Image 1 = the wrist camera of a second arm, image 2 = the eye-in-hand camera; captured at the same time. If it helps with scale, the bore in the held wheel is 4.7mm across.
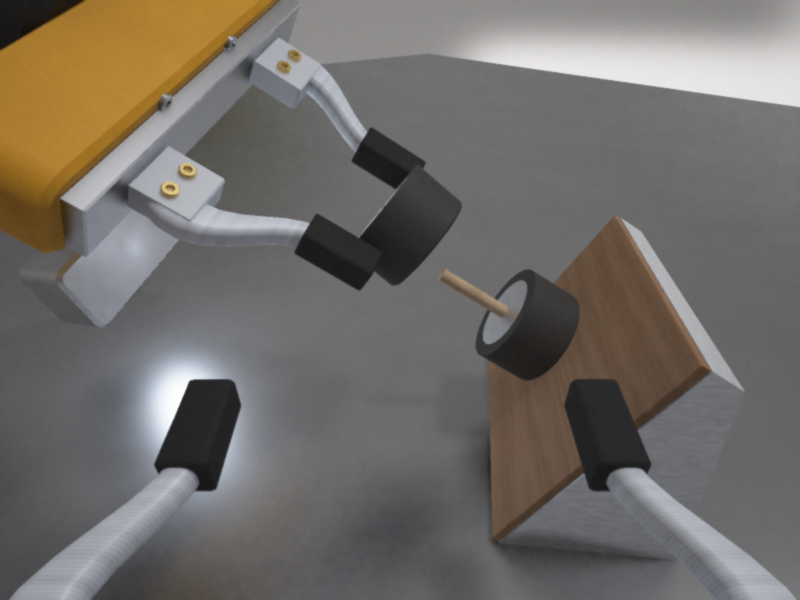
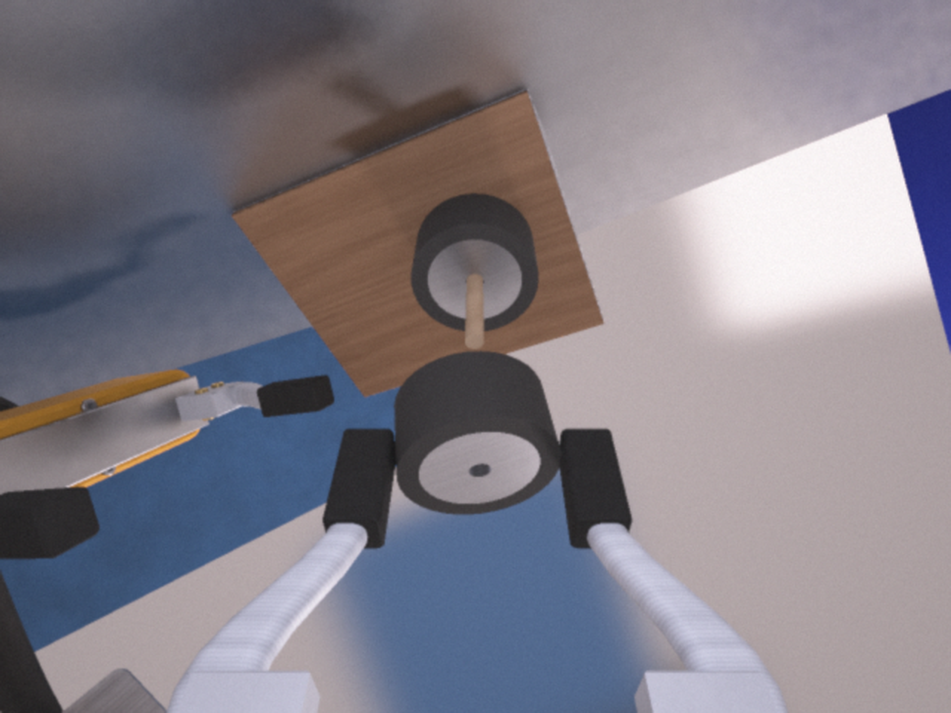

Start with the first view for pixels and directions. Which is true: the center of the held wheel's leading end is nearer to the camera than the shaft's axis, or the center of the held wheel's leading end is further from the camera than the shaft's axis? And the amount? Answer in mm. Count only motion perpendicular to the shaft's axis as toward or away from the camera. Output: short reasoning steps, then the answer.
The first view: leading end at (427, 245), shaft at (441, 274)
The second view: leading end at (469, 402), shaft at (474, 341)
Let g be the gap along the axis, d the offset away from the first view's camera, and s the offset downward in the first view
s ≈ -5.7 mm
In the first view it looks 8.5 mm out along the axis: 0.98 g + 0.21 d = 8.5
In the second view it looks 14.0 mm out along the axis: 0.62 g - 0.57 d - 0.53 s = 14.0
Solving: g = 10.4 mm, d = -8.0 mm
Final answer: 8.0 mm nearer
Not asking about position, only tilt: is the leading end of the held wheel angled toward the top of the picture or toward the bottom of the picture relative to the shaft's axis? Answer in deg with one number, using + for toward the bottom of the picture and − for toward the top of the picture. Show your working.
Leading end at (427, 245)
10 mm back along its center line: (403, 225)
If it were straight, that would be at (400, 229)
The difference has a component of 4.7 px toward the top of the picture
At about 3.19 px/mm, that's 4.7 / 3.19 = 1.5 mm
Its rear end leans asin(1.5 / 10) = 9° that way, so its leading end points toward the bottom of the picture
Final answer: 9
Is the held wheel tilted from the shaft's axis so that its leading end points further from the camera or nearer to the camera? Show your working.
If it were straight, the held wheel would be seen about 81° from end-on
It's seen about 83° from end-on
Its rear end leans 83 - 81 = 2° further from the camera, so its leading end points nearer to the camera
Final answer: nearer
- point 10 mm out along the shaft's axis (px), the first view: (416, 259)
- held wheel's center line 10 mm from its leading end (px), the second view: (474, 437)
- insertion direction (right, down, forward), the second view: [0.00, -0.63, 0.78]
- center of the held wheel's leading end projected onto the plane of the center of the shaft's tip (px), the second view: (469, 372)
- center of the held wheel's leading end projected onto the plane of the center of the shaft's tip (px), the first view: (454, 262)
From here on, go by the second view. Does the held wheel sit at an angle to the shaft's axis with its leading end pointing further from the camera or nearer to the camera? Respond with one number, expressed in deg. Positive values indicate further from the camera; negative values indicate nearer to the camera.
-4
